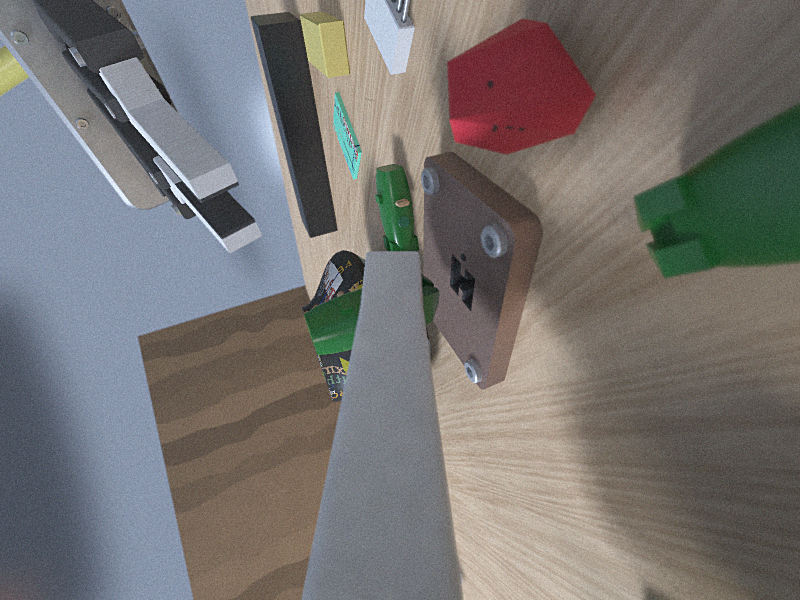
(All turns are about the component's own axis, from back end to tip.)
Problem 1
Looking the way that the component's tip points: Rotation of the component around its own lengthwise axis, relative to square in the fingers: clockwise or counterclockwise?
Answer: counterclockwise
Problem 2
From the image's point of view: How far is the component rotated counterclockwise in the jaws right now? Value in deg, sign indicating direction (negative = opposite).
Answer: 6
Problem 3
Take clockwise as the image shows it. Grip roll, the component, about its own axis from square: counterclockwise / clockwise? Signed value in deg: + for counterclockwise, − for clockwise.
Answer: 6
